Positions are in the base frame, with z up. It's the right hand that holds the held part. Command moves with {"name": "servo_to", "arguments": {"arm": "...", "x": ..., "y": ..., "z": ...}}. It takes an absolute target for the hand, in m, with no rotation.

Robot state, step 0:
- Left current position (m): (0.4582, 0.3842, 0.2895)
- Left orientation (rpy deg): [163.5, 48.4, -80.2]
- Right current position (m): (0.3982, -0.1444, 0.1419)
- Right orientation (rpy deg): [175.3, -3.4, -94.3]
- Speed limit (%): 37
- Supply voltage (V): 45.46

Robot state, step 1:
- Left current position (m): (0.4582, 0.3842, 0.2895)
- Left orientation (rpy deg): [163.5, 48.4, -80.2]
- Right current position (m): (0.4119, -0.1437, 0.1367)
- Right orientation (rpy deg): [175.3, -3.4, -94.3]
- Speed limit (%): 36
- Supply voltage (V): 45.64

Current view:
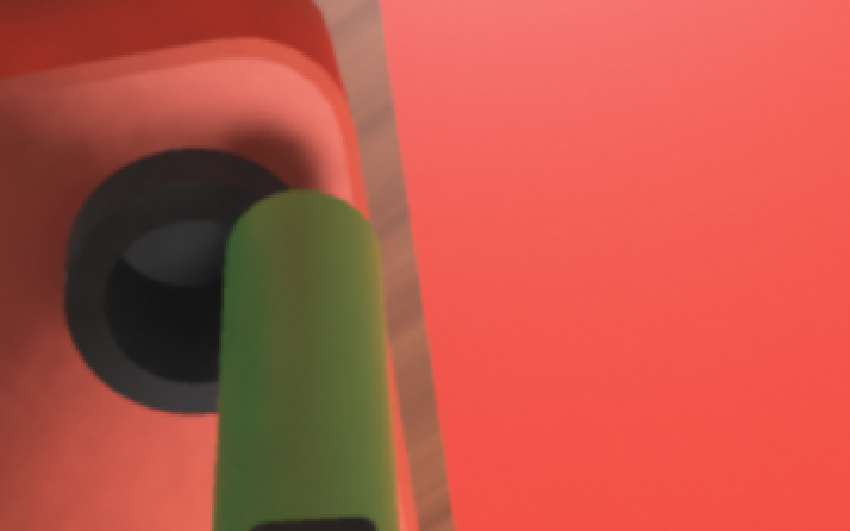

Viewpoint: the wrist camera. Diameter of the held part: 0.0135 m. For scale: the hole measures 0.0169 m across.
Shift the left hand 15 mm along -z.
{"name": "servo_to", "arguments": {"arm": "left", "x": 0.4582, "y": 0.3842, "z": 0.2745}}
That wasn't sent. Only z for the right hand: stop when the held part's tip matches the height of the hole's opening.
{"name": "servo_to", "arguments": {"arm": "right", "x": 0.4119, "y": -0.1437, "z": 0.1297}}
